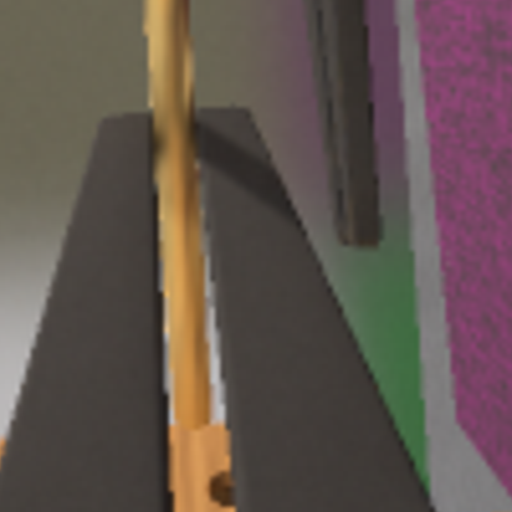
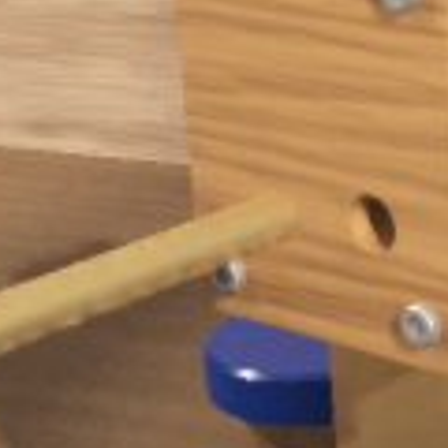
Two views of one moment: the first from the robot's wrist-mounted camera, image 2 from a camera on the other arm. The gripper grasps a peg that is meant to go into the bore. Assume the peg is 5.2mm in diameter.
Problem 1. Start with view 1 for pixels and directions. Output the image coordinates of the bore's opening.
[233, 488]
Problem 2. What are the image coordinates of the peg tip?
[193, 415]
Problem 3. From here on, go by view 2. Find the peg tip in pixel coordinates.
[281, 215]
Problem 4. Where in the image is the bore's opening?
[372, 224]
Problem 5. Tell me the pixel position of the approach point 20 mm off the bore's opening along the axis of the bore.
[231, 281]
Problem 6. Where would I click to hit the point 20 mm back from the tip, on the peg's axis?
[123, 276]
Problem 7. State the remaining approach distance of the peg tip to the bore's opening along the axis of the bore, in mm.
12.4 mm
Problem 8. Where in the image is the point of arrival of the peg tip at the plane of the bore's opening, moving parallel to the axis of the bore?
[367, 183]
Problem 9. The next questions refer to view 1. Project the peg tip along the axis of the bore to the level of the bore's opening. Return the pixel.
[198, 492]
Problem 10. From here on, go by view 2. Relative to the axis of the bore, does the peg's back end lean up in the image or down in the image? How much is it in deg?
0 degrees
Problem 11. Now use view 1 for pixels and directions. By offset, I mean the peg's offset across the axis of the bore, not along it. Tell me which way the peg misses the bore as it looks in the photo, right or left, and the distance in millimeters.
Left, 4.7 millimeters
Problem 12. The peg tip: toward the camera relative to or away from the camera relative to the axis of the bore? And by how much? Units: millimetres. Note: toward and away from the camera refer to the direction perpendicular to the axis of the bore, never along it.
0.4 mm toward
